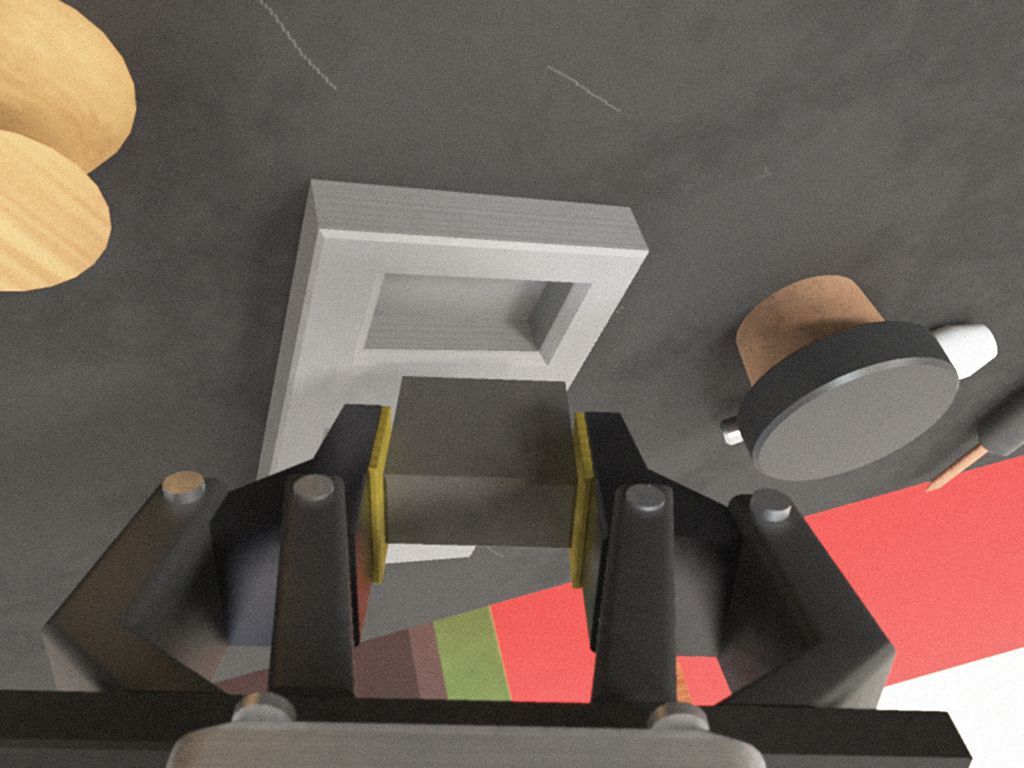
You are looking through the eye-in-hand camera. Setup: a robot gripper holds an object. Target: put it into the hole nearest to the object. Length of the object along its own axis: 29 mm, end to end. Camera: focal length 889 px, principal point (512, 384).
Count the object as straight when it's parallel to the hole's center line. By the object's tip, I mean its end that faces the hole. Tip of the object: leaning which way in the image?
Right

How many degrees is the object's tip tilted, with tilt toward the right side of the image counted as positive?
8.3°

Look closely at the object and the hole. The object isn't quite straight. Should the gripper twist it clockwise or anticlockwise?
clockwise

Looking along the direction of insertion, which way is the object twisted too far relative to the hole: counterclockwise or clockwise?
counterclockwise

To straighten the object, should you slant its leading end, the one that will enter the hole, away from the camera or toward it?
toward

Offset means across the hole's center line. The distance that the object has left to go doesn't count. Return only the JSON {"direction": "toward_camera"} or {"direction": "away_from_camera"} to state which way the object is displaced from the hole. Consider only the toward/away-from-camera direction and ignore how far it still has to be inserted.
{"direction": "away_from_camera"}

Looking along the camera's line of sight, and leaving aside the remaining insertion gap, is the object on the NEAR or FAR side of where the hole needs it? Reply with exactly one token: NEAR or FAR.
FAR

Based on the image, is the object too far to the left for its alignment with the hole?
Yes

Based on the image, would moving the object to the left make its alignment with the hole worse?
Yes
